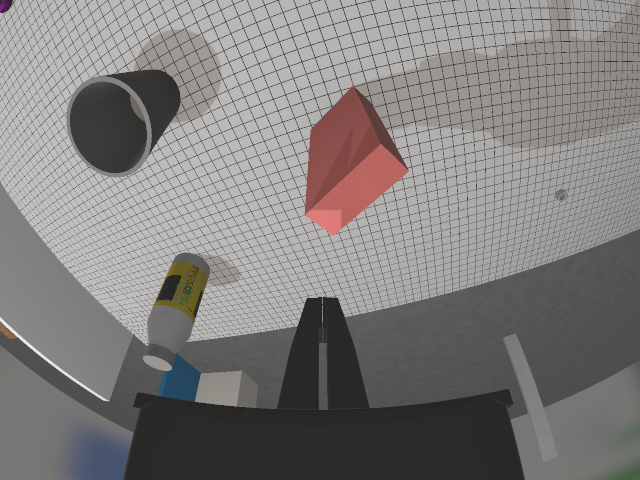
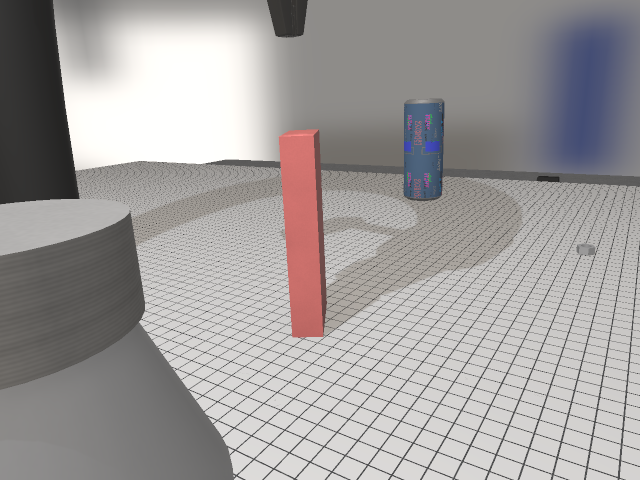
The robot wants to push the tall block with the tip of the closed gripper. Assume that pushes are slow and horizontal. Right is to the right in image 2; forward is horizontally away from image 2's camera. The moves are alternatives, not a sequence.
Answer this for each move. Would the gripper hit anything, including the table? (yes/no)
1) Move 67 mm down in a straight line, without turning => yes
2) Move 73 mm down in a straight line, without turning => yes
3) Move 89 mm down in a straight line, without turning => yes
